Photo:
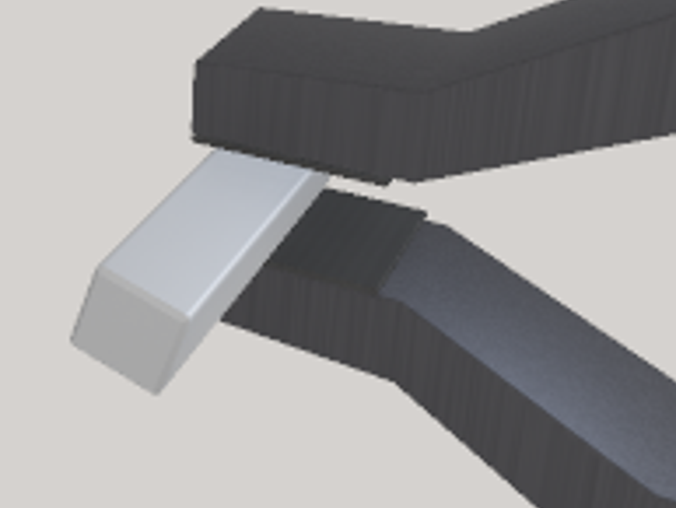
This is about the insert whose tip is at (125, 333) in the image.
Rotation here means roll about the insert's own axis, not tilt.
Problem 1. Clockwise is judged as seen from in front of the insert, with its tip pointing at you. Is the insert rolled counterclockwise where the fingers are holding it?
no
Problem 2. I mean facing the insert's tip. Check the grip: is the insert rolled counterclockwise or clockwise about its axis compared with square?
clockwise
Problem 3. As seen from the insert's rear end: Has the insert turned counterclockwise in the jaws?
yes
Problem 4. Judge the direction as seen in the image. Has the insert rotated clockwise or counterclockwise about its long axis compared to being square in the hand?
clockwise
